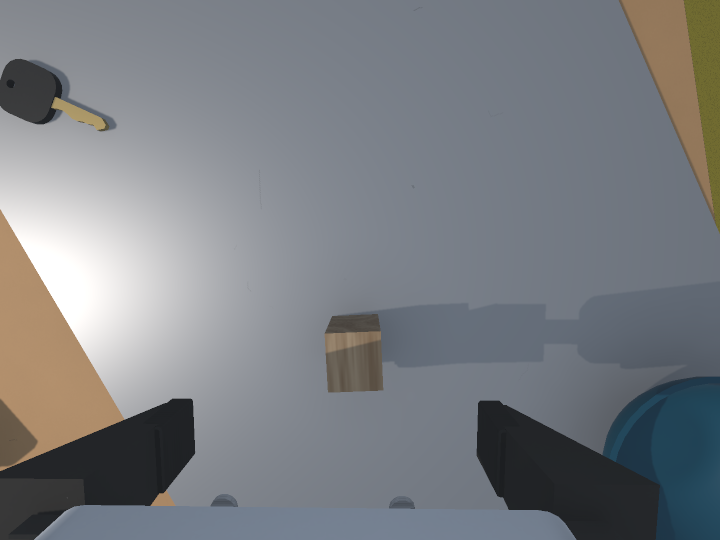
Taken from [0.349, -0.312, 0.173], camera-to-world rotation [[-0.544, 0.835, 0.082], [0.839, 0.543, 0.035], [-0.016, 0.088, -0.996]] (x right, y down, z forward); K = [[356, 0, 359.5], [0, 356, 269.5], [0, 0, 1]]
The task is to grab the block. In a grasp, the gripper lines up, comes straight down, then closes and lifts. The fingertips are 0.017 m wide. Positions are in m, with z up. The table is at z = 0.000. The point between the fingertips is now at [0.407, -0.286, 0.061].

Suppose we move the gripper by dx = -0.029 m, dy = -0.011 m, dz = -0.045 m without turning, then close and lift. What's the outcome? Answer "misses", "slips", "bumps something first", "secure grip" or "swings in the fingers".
secure grip

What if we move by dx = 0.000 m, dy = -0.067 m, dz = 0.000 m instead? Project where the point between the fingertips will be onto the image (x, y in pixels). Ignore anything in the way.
[159, 317]

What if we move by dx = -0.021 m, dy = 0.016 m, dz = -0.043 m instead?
[398, 358]
